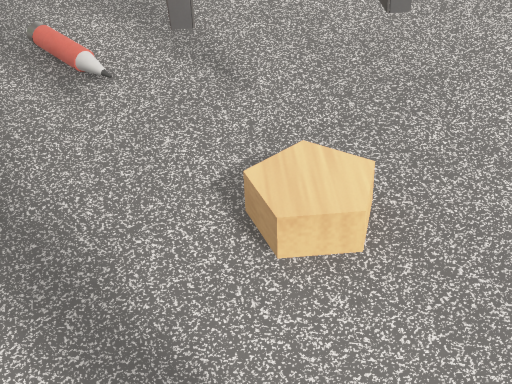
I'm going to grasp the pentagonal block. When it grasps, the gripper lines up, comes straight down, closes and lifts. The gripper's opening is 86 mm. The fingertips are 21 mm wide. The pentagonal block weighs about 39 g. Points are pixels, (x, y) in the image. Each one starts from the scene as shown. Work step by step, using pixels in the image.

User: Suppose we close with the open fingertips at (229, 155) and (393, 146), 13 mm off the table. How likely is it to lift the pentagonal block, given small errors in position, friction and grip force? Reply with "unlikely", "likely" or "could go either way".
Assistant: Way in: clear.
The fingers overlap it by 11 mm from their tips.
They meet a corner or a slope.
That's too steep for friction to hold.
Answer: unlikely

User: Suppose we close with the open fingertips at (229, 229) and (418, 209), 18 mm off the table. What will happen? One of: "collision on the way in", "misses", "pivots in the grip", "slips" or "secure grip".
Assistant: Way in: clear.
The fingers overlap it by 6 mm from their tips.
Width at the pads: 47 mm
Once gripped, the pads press on it about 20° from head-on.
Weight: about 39 g
Center of mass: (312, 198), 22 mm horizontally from the middle of where it's gripped
The pads can hold that.
Answer: secure grip

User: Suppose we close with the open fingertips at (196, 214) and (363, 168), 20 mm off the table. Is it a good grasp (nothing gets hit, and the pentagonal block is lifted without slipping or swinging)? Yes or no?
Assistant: Way in: a finger hits the pentagonal block at (373, 171).
Answer: No
